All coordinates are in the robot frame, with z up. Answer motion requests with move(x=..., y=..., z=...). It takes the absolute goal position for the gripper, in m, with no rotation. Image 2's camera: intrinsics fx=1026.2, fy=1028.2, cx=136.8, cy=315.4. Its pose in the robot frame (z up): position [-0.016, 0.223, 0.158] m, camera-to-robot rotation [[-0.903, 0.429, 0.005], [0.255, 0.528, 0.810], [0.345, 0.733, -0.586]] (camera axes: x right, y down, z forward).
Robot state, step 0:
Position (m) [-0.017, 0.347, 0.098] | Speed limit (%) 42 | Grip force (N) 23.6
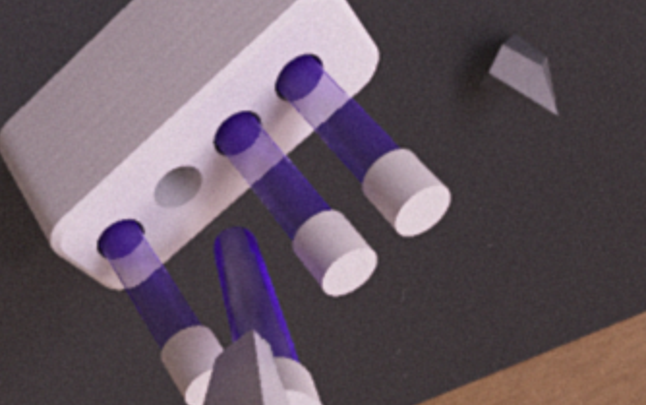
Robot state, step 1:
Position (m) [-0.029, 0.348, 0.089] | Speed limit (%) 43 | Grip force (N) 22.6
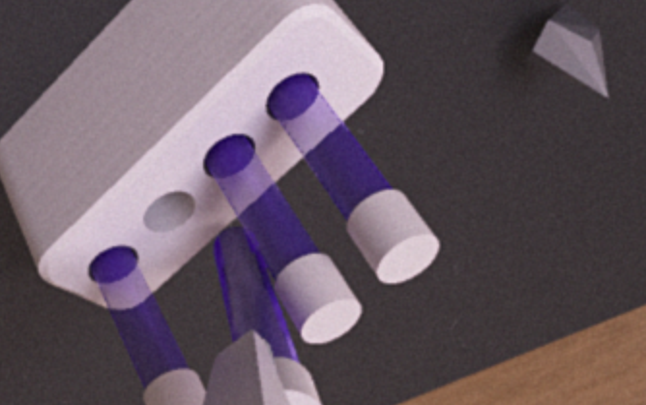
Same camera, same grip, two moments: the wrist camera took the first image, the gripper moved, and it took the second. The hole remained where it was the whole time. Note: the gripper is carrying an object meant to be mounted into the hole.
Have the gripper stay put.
move(x=-0.029, y=0.348, z=0.089)
